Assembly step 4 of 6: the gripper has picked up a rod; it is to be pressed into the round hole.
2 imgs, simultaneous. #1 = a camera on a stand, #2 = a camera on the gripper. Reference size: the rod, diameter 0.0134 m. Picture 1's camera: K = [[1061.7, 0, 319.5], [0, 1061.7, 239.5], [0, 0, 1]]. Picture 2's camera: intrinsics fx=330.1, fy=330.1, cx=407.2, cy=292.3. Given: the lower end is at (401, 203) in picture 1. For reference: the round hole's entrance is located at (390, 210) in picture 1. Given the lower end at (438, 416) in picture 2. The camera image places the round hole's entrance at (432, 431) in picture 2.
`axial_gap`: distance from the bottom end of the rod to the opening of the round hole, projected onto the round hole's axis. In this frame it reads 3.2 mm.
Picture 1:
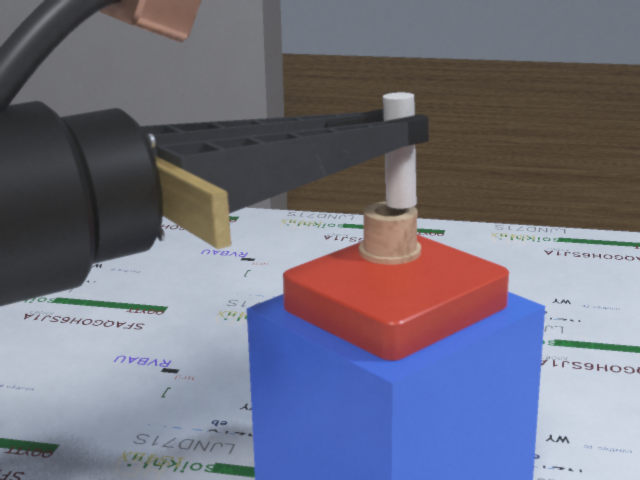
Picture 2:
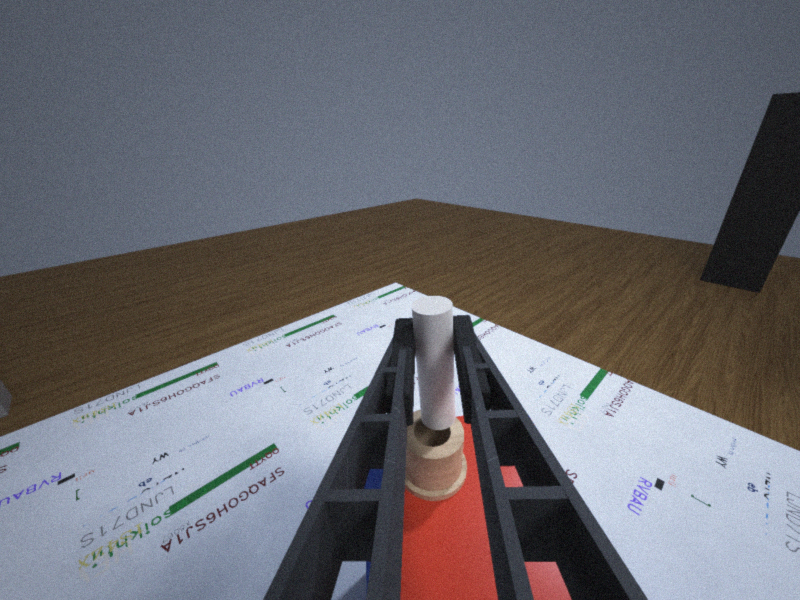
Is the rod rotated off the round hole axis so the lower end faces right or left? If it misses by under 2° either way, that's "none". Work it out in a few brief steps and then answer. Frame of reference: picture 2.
Lower end at (438, 416)
30 mm back along its center line: (434, 352)
If it were straight, that would be at (439, 352)
The difference has a component of 5.4 px left
At about 2.86 px/mm, that's 5.4 / 2.86 = 1.9 mm
Its top leans asin(1.9 / 30) = 4° that way, so its lower end points right
Answer: right
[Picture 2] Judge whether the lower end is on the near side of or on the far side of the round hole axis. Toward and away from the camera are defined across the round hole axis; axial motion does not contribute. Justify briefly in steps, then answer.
Picture 2: lower end at (438, 416), round hole at (432, 431)
Picture 1: lower end at (401, 203), round hole at (390, 210)
Let g be the gap along the axis, d the offset away from picture 2's camera, and s the offset to the right in picture 2
s ≈ 2.2 mm
In picture 2 it looks 5.5 mm out along the axis: 0.67 g + 0.74 d - 0.01 s = 5.5
In picture 1 it looks 3.2 mm out along the axis: 0.93 g + 0.19 d - 0.31 s = 3.2
Solving: g = 3.3 mm, d = 4.5 mm
Answer: far side
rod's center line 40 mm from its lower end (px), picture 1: (399, 116)
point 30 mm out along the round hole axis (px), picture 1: (390, 147)
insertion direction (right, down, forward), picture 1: [0.02, 0.92, 0.39]
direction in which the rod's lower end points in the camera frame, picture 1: [0.05, 0.94, 0.34]
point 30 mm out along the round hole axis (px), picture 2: (433, 367)
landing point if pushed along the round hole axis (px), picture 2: (438, 422)
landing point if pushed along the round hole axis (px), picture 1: (401, 210)
